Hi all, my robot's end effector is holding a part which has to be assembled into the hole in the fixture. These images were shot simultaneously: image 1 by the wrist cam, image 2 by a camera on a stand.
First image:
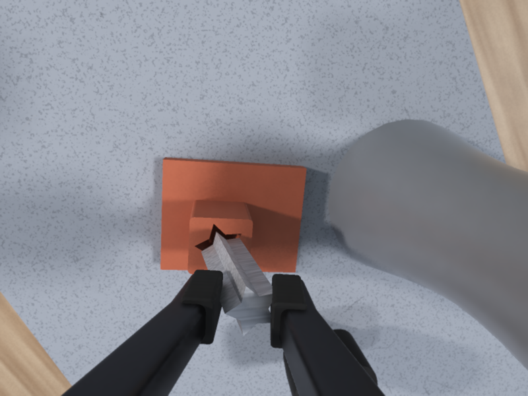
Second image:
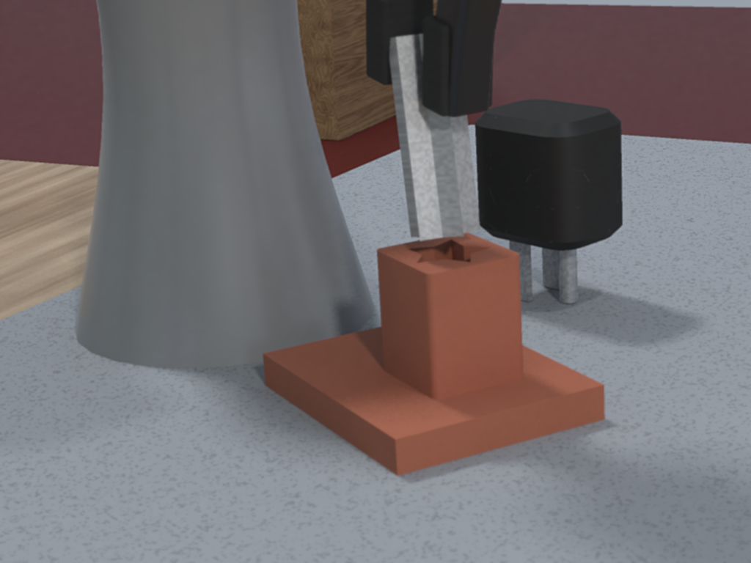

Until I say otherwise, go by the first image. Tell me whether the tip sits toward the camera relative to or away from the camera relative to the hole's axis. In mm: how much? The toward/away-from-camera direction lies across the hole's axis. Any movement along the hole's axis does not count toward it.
0.0 mm
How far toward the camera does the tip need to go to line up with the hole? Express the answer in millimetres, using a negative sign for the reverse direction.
0.0
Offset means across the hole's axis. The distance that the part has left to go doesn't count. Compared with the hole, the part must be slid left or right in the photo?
Left
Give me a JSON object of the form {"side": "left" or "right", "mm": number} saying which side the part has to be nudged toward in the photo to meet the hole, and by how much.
{"side": "left", "mm": 0.7}
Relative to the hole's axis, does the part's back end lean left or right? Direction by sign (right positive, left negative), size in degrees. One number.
10
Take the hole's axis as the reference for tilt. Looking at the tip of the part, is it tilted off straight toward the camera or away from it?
Toward
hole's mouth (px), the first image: (220, 247)
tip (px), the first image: (222, 250)
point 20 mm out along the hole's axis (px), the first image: (221, 267)
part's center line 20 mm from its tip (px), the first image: (234, 273)
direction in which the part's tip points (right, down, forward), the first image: [-0.30, -0.25, 0.92]
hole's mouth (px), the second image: (447, 251)
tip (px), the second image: (444, 234)
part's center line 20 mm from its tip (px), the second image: (433, 144)
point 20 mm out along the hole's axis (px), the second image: (442, 163)
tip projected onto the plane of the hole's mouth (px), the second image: (445, 251)
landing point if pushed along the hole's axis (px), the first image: (222, 246)
